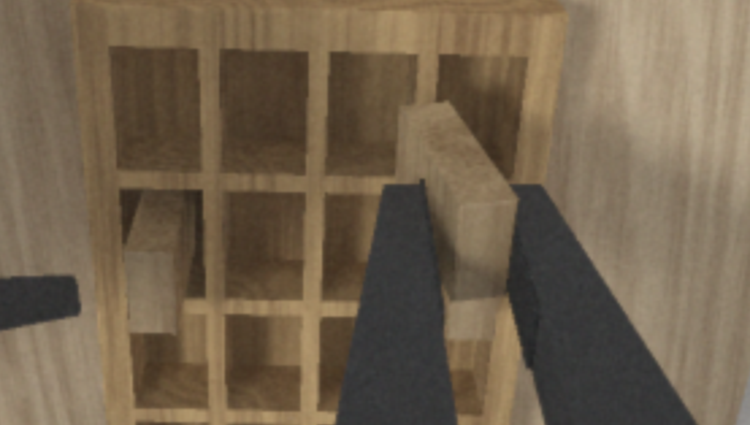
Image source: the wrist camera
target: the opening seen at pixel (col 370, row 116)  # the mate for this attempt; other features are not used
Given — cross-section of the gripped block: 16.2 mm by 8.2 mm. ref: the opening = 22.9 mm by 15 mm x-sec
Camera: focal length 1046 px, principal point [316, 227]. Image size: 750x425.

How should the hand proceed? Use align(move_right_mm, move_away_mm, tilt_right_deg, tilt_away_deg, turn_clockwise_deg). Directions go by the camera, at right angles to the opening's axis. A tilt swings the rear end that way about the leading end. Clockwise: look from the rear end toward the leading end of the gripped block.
align(-7.4, -3.0, -10, -5, 1)

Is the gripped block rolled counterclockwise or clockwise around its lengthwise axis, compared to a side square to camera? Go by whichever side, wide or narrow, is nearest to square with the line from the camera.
Clockwise
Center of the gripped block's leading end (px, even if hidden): [420, 147]
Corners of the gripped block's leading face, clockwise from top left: [400, 106], [445, 103], [438, 186], [396, 190]
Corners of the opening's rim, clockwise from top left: [329, 51], [419, 53], [409, 177], [324, 175]
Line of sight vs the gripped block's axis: 31.9 degrees
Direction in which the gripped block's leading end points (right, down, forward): [-0.19, -0.52, 0.84]
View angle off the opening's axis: 22.7 degrees
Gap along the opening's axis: 0.0094 m
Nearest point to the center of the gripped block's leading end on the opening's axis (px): [373, 138]
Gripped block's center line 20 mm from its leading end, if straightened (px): [432, 203]
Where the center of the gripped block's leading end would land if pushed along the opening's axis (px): [415, 125]
